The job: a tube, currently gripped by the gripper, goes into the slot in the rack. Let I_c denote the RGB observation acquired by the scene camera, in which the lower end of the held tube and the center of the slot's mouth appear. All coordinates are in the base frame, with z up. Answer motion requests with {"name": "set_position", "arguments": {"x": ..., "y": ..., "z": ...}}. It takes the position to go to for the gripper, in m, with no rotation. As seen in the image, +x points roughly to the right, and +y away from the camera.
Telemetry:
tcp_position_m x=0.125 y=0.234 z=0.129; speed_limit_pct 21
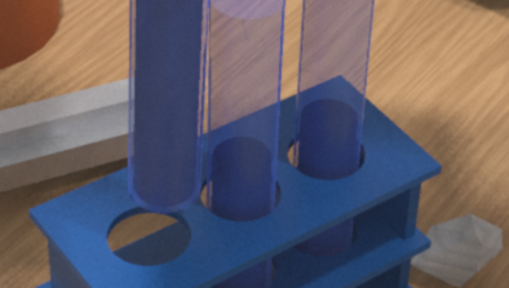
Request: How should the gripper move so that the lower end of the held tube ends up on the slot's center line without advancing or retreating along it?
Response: {"name": "set_position", "arguments": {"x": 0.122, "y": 0.232, "z": 0.129}}
